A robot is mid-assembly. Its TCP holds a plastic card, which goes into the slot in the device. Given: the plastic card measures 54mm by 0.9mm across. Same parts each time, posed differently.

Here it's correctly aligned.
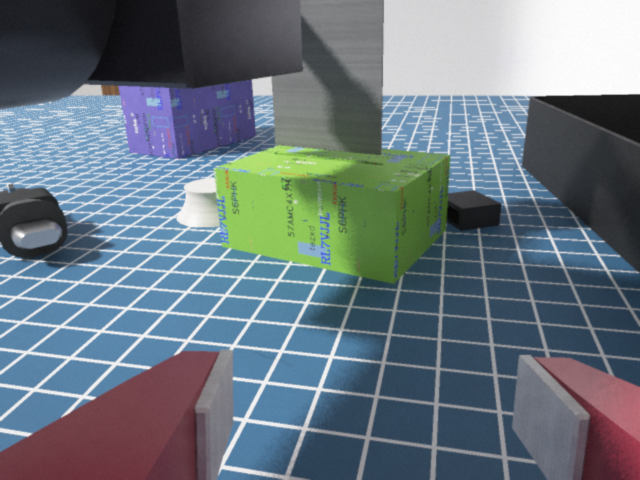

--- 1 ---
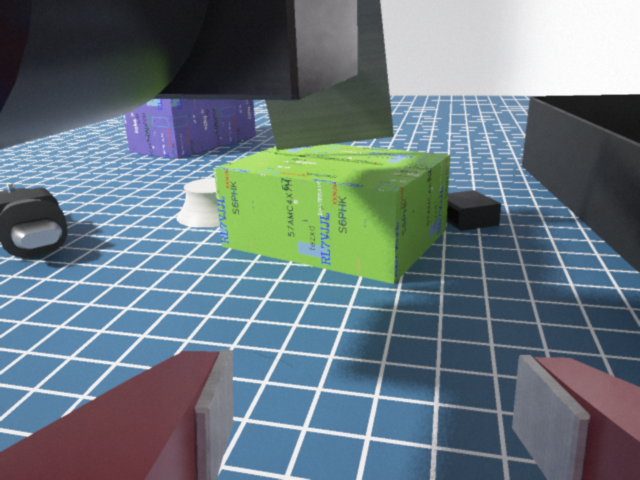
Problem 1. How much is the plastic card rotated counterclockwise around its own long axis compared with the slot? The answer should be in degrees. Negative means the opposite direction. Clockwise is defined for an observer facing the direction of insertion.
23

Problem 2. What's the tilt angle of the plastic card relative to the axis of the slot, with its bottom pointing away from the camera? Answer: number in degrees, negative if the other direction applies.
11

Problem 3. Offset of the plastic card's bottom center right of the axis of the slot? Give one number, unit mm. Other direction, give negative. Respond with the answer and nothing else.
3.9

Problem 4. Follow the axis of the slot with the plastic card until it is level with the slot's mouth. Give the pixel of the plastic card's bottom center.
(334, 156)

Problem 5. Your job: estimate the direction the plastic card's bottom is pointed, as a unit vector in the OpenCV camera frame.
[0.17, 0.83, 0.54]

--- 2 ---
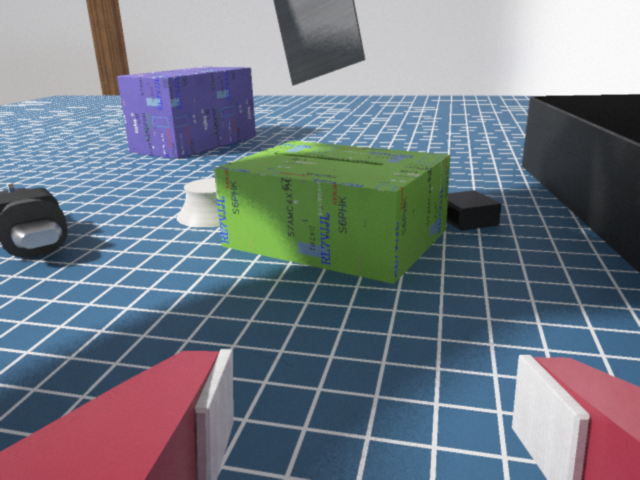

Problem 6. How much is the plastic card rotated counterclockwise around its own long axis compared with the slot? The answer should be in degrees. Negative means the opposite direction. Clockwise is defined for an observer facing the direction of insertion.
-24

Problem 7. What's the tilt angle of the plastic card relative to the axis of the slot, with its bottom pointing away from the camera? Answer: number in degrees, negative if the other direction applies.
-9

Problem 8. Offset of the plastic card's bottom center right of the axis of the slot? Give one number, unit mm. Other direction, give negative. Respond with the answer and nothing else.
0.6

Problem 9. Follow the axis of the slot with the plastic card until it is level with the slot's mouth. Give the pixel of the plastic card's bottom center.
(327, 156)

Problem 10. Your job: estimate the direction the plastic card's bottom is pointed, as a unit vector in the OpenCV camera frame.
[0.21, 0.95, 0.21]

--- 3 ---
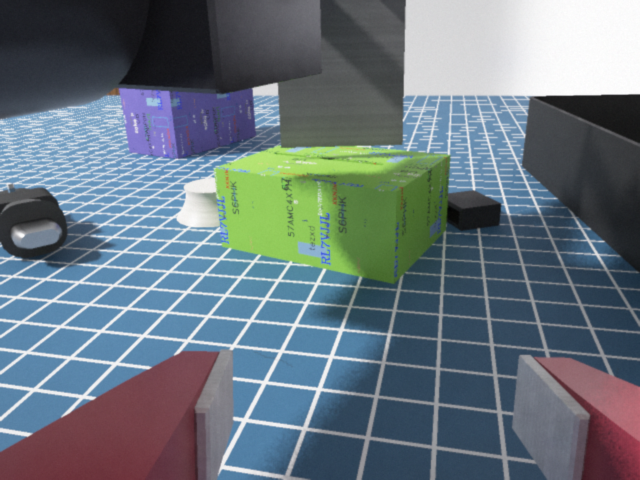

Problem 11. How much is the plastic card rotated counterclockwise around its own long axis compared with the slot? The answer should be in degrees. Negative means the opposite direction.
29

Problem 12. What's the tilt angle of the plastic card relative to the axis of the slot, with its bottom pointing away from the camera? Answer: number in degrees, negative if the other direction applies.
-3

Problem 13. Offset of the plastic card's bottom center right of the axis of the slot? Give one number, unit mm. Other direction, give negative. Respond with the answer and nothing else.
7.1

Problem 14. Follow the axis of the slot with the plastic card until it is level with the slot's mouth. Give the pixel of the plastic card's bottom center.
(341, 158)

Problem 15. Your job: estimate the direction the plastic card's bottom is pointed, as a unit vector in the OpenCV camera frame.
[0.03, 0.94, 0.33]

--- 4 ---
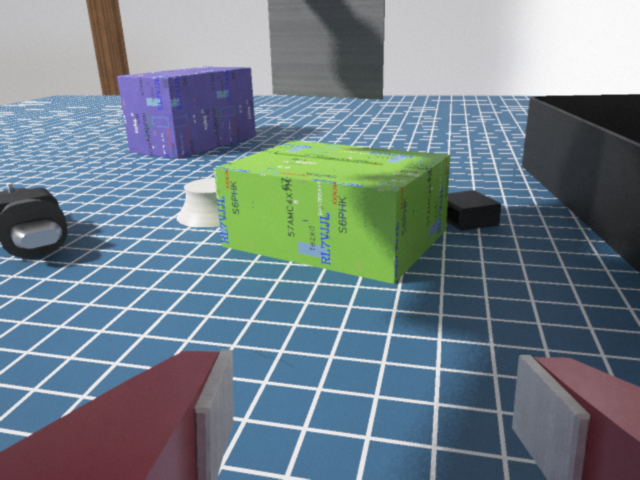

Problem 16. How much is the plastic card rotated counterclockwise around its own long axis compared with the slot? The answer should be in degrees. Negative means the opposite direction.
0

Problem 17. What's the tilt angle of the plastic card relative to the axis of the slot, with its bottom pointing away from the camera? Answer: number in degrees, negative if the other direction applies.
0

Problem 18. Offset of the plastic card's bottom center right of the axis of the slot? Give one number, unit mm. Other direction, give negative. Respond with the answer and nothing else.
0.2

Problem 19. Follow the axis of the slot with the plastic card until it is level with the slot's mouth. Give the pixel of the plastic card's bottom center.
(326, 158)

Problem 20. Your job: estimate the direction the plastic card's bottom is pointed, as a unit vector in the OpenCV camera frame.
[0.02, 0.93, 0.37]
